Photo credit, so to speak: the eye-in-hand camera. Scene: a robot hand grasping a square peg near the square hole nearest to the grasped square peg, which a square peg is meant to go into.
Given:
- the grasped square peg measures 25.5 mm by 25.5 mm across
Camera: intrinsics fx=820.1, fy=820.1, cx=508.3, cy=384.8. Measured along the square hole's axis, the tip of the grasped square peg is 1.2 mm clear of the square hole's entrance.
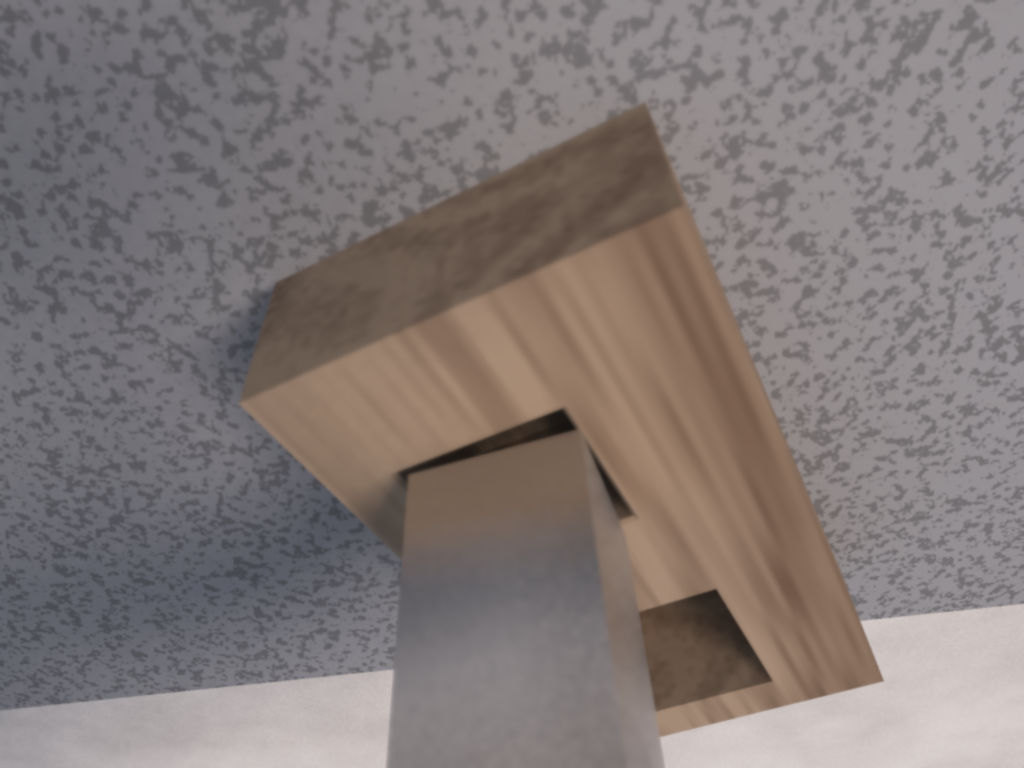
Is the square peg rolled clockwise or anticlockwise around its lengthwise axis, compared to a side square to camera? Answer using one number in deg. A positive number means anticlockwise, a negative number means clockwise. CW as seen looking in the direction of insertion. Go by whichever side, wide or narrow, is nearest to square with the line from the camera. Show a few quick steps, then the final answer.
Across its leading end, its midline runs from [449, 519] to [597, 482]
Square to the camera, that would run from [443, 505] to [599, 497]
So it's rolled about 17° anticlockwise
Answer: 17
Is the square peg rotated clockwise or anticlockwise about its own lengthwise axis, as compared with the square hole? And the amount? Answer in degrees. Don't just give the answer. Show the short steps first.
Across its leading end, its midline runs from [449, 519] to [597, 482]
Matched to the square hole, that would run from [453, 525] to [593, 476]
So it's rolled about 8° clockwise
Answer: clockwise, 8°
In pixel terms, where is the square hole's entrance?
[519, 497]
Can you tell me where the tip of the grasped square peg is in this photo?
[521, 501]
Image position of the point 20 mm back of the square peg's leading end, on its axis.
[528, 619]
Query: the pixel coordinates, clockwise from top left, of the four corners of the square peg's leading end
[418, 472], [574, 430], [616, 528], [476, 561]
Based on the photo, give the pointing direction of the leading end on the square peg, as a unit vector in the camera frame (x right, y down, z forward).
[-0.03, -0.67, 0.74]
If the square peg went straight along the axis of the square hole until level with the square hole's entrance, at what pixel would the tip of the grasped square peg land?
[521, 495]
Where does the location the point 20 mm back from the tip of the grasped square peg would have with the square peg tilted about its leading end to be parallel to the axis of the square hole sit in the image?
[528, 619]
